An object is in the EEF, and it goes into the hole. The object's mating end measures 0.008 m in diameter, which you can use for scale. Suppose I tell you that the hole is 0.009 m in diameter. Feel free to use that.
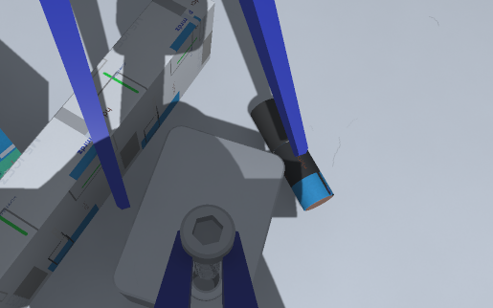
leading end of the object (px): (207, 267)
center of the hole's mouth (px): (206, 276)
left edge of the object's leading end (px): (194, 267)
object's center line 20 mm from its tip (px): (207, 254)
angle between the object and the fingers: 46 degrees
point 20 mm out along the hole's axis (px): (209, 267)
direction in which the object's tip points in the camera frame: [-0.03, 0.39, 0.92]
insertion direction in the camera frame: [-0.08, 0.37, 0.92]
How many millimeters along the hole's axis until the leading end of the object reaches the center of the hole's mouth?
Hard to tell when looking along the axis: about 2 to 19 mm. A side view would settle it.
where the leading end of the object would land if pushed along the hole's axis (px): (205, 272)
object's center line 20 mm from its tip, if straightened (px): (210, 255)
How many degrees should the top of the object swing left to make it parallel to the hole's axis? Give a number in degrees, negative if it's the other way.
-3
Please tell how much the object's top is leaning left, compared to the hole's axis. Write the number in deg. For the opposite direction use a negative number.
3
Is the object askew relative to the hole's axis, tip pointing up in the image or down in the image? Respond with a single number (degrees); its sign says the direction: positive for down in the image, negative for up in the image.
1
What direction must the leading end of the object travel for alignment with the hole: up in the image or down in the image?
down
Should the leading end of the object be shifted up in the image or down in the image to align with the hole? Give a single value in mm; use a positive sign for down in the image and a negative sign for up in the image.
1.4
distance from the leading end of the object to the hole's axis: 1.4 mm
